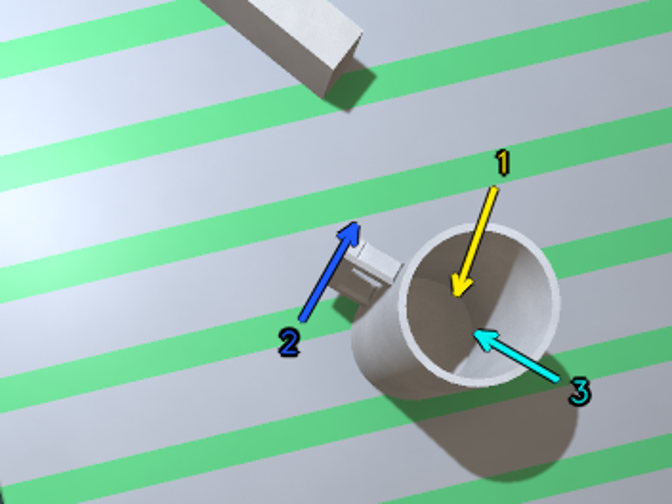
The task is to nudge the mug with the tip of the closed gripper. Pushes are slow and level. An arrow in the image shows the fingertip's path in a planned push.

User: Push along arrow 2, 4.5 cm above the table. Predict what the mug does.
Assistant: It slides, and turns clockwise by about 30° (seen from above).
